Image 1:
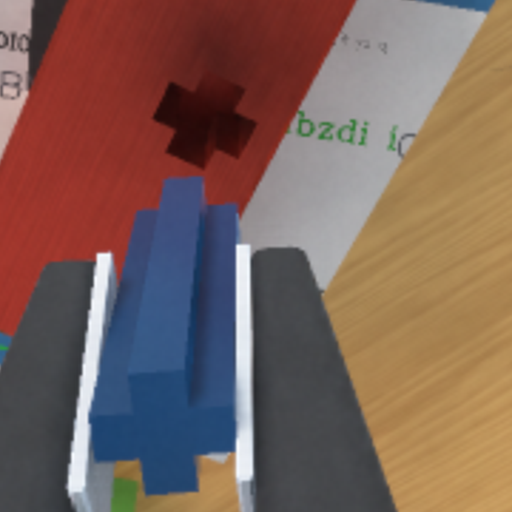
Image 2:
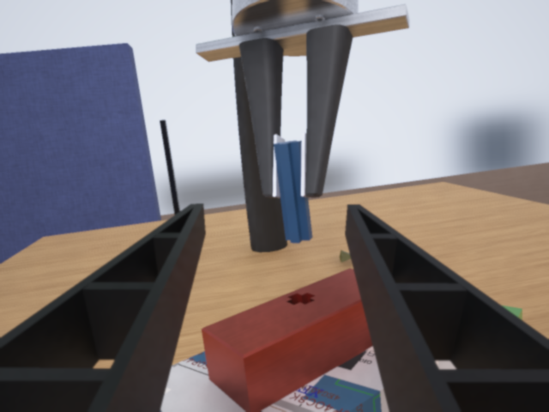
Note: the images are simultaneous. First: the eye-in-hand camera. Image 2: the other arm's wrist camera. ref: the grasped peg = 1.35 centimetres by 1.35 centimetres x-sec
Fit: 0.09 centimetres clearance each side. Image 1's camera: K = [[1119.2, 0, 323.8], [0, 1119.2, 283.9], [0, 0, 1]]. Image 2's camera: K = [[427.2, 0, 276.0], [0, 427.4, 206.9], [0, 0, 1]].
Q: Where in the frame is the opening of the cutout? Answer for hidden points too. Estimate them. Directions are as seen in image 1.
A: (205, 121)
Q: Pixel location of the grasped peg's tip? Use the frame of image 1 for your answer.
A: (189, 224)
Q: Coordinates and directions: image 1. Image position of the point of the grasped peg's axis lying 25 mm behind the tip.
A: (179, 306)
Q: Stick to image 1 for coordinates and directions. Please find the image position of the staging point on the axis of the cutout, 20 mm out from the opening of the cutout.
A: (200, 167)
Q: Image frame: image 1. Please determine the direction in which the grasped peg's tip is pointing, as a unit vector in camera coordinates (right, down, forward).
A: [-0.06, -0.43, 0.90]
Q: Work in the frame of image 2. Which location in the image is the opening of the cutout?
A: (300, 298)
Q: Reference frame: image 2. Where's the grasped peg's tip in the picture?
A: (299, 238)
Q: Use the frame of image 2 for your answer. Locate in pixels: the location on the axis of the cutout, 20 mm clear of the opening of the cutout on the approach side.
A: (297, 263)
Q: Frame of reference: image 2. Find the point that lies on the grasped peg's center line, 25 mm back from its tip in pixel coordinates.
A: (293, 193)
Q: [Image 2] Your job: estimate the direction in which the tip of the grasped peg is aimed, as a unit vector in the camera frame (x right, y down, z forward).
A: [0.13, 0.97, 0.23]
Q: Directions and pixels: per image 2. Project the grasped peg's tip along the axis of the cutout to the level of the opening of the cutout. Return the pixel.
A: (305, 296)
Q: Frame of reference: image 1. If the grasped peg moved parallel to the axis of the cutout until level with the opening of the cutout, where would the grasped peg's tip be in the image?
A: (197, 139)
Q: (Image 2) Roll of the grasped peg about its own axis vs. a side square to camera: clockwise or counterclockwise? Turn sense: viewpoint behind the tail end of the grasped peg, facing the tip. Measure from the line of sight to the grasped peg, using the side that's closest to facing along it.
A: Clockwise
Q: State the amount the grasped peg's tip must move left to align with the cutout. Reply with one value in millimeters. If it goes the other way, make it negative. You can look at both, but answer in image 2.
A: 2.5
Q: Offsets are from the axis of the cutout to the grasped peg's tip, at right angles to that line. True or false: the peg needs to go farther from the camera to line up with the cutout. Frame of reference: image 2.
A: False
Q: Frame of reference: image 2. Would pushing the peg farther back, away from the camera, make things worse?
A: Yes
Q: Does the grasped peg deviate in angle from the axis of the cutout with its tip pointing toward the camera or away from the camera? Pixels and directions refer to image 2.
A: Away
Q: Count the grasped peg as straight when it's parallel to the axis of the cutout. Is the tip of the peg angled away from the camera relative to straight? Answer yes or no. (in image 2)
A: yes
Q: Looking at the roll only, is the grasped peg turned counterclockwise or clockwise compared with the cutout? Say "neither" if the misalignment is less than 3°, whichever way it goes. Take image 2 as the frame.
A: Counterclockwise
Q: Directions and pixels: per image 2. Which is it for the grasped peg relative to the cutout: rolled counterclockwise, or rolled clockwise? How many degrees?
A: Counterclockwise, 31°
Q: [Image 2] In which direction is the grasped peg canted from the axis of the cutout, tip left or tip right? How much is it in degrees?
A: Right, 1°
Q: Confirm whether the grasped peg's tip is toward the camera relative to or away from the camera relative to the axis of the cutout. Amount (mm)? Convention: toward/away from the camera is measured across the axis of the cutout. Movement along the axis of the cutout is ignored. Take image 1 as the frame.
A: Away, 3.3 mm
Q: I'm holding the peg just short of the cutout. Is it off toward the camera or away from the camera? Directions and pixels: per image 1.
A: It's off away from the camera.
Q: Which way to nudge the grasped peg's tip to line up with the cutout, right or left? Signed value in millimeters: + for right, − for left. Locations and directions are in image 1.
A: 0.9
